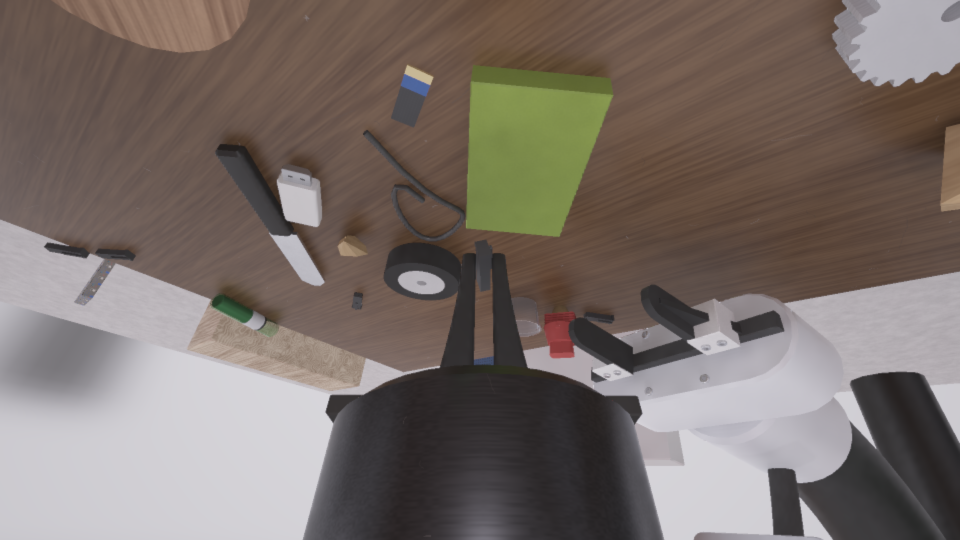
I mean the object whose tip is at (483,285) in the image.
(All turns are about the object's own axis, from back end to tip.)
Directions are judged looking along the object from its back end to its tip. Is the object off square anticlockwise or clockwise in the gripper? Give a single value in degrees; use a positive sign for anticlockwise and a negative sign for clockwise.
15
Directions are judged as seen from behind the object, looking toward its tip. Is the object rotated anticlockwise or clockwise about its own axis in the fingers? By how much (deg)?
anticlockwise, 15 degrees
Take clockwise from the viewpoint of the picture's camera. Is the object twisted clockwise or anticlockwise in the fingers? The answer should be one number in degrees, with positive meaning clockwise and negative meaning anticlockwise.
-15
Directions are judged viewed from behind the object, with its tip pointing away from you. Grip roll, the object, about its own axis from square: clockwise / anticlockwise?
anticlockwise
